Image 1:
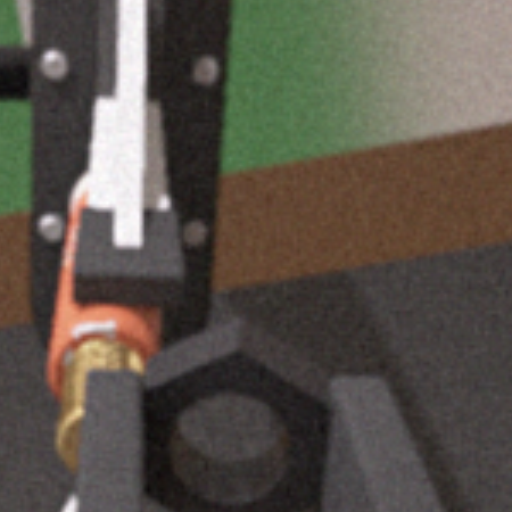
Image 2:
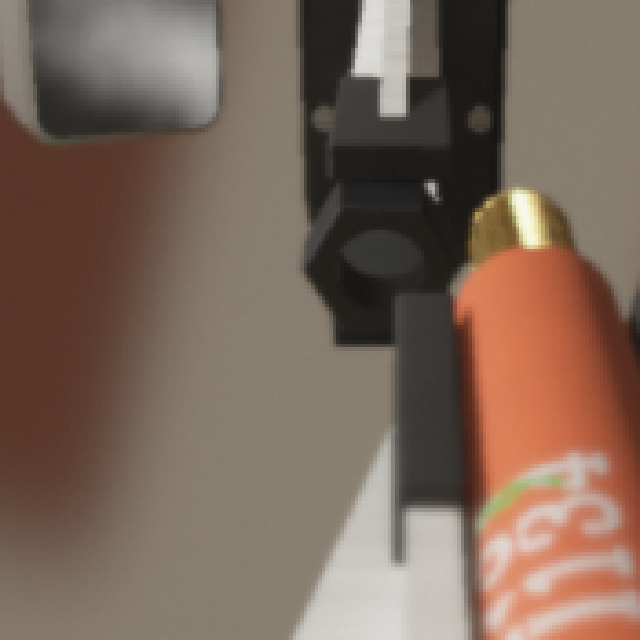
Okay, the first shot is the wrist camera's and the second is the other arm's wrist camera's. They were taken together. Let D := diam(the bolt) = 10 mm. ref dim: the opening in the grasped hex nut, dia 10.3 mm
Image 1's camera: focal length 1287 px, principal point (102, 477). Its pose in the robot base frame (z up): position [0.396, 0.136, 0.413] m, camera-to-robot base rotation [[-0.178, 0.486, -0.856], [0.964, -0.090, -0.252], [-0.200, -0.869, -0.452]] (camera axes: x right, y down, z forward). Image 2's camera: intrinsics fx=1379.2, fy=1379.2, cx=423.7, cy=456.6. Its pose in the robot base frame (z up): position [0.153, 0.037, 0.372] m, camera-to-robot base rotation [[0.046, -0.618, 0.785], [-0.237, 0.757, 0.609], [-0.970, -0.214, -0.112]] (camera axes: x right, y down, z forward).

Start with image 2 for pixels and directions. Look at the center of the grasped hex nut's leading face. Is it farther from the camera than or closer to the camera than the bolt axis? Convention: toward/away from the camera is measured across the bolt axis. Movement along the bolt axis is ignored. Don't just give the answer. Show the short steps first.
Image 2: leading end at (380, 271), bolt at (519, 236)
Image 1: leading end at (232, 410), bolt at (101, 445)
Let g be the gap along the axis, d the offset away from image 2's camera, and s the offset to the right in image 2
s ≈ -14.8 mm
In image 2 it looks -0.7 mm out along the axis: 0.35 g - 0.93 d - 0.14 s = -0.7
In image 1 it looks -3.8 mm out along the axis: 0.43 g + 0.05 d + 0.9 s = -3.8
Solving: g = 20.9 mm, d = 10.8 mm
Final answer: farther

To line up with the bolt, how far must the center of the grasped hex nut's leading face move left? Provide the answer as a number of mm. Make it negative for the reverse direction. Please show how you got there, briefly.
Leading end at (380, 271), bolt at (519, 236)
Gap along the axis ≈ 20.9 mm
Pushed straight on, it lands at (376, 347)
Its miss has a component of 149.0 px left
Scale that way ≈ 10.06 px/mm
Offset = 149.0 / 10.06 = 14.8 mm
Final answer: -14.8

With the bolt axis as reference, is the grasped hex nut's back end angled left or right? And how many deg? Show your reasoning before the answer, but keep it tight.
Leading end at (380, 271)
10 mm back along its center line: (382, 233)
If it were straight, that would be at (382, 240)
The difference has a component of 0.2 px right
At about 8.27 px/mm, that's 0.2 / 8.27 = 0.0 mm
Its back end leans asin(0.0 / 10) = 0° that way
Final answer: 0 degrees

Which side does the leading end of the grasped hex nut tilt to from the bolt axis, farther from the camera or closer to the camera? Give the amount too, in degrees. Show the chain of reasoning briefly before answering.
Leading end at (380, 271)
10 mm back along its center line: (382, 233)
If it were straight, that would be at (382, 240)
The difference has a component of 8.0 px closer to the camera
At about 7.88 px/mm, that's 8.0 / 7.88 = 1.0 mm
Its back end leans asin(1.0 / 10) = 6° that way, so its leading end points farther from the camera
Final answer: farther, 6 degrees
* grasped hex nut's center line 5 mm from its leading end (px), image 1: (230, 432)
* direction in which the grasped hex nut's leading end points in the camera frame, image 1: [0.12, -0.44, 0.89]
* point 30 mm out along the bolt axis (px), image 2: (502, 147)
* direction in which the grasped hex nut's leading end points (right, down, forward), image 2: [0.01, 0.57, -0.82]
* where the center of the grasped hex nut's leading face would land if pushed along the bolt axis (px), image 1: (218, 330)

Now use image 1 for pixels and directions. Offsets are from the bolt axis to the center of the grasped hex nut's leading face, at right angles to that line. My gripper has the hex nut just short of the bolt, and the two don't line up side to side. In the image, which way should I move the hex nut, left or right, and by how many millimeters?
Left, 13.2 mm
